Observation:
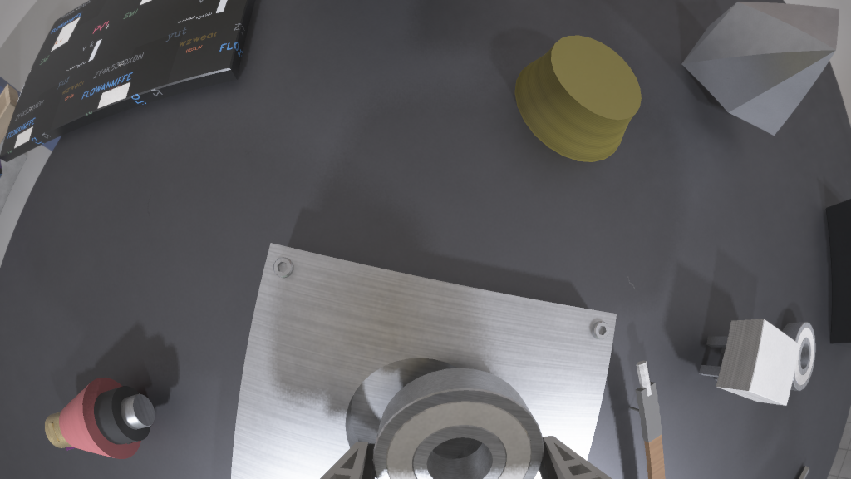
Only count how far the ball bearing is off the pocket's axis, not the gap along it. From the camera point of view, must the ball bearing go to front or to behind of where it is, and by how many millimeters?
To front, 3.3 mm
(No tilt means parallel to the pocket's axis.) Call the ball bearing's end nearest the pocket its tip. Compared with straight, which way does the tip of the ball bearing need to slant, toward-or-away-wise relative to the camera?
Away from the camera
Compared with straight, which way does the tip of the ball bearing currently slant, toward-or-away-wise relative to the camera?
Toward the camera
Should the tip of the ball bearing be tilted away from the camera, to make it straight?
Yes
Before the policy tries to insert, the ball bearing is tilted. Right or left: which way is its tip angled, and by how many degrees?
Right, 8.5 degrees
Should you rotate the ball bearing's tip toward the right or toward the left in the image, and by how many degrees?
Toward the left, 8.5°
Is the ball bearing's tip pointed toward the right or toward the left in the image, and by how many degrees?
Toward the right, 8.5°
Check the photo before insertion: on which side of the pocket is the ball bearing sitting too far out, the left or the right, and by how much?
The right, 7.7 mm
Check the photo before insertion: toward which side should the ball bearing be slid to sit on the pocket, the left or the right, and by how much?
The left, 7.7 mm
